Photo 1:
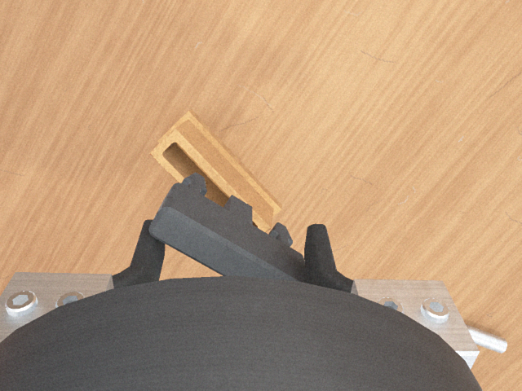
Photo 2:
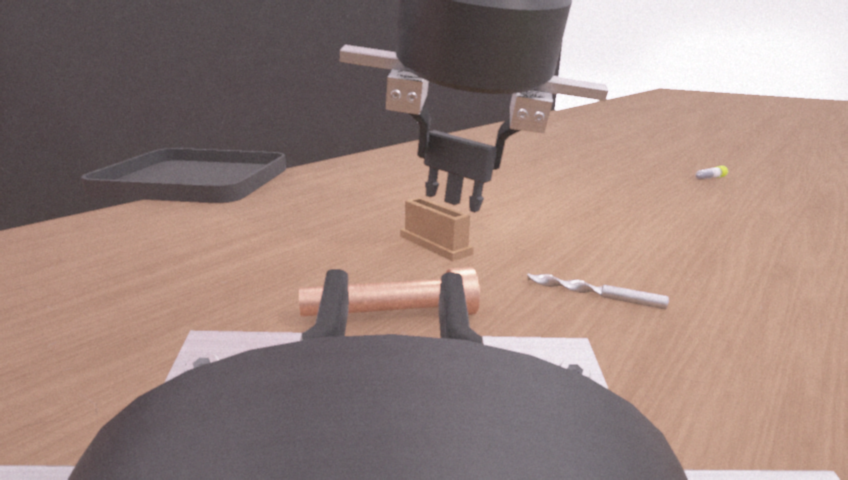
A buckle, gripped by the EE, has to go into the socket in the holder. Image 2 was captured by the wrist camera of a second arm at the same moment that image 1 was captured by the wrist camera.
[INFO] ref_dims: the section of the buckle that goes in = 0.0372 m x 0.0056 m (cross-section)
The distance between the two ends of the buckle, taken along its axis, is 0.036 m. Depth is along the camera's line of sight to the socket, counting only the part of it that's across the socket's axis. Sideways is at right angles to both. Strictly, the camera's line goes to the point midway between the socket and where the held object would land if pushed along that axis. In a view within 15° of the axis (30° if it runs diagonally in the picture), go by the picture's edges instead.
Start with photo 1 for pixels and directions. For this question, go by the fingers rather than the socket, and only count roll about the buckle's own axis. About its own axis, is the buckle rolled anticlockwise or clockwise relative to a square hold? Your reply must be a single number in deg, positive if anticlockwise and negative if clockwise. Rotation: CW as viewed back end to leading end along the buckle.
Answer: -31
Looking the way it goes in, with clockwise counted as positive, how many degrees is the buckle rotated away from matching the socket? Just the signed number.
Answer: -14
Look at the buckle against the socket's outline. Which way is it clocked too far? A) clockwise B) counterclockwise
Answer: B
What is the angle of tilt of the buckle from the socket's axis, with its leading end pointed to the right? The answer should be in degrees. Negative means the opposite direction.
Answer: -6
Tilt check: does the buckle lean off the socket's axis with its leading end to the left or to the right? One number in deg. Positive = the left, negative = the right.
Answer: +6
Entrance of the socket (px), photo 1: [211, 191]
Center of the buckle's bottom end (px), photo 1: [237, 207]
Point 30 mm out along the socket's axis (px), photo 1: [189, 228]
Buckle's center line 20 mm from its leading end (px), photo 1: [235, 234]
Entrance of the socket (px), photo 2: [436, 207]
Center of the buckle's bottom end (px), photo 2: [451, 203]
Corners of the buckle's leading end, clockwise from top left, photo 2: [425, 195], [430, 194], [479, 210], [474, 212]
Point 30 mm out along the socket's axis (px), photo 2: [437, 155]
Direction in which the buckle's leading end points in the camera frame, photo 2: [-0.11, 0.91, 0.39]
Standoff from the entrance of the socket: 4 mm
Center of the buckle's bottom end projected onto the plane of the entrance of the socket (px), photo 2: [451, 209]
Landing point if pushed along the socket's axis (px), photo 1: [238, 203]
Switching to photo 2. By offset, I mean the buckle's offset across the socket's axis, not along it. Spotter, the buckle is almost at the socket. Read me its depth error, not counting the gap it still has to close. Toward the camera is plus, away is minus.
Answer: +4 mm
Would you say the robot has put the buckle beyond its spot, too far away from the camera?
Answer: No
